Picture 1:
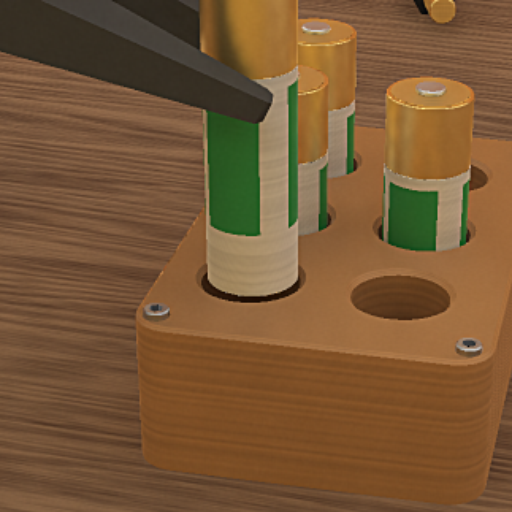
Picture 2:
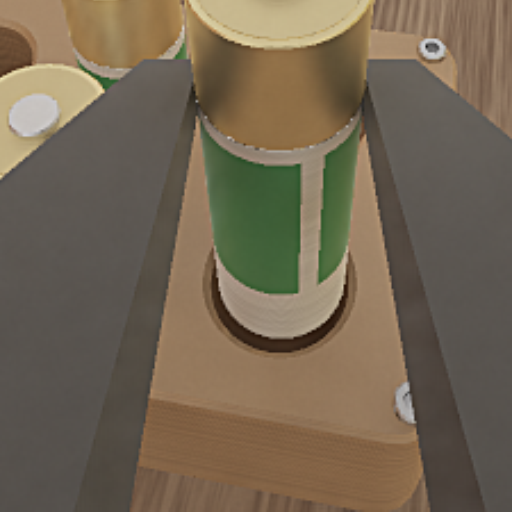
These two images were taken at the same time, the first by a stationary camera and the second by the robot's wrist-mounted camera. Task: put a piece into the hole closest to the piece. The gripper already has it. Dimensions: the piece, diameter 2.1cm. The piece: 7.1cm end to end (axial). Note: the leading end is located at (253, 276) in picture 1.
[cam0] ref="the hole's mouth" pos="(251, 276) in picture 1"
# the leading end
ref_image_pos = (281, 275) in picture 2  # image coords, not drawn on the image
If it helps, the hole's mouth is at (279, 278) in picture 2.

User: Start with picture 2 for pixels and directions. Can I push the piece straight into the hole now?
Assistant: Yes. It's lined up and straight, so push it straight in.
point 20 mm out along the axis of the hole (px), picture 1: (250, 198)
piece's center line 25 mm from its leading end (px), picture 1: (251, 177)
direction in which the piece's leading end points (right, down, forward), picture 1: [-0.03, 0.86, 0.51]
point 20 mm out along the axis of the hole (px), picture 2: (279, 216)
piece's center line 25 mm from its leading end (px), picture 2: (280, 195)
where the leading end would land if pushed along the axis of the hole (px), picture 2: (281, 276)
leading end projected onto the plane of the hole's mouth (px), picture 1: (253, 277)
